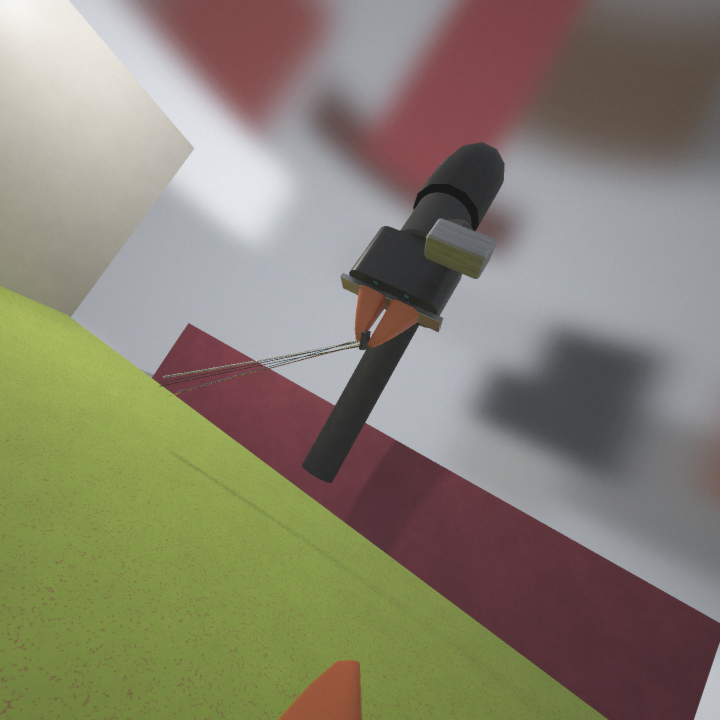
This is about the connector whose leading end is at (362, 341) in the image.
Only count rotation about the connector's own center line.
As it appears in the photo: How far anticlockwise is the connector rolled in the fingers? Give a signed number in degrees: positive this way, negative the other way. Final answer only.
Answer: 14.8
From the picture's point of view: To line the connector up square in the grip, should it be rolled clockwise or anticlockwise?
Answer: Clockwise
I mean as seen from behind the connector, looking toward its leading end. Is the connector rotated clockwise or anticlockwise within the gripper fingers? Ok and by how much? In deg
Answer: 14.8 deg clockwise
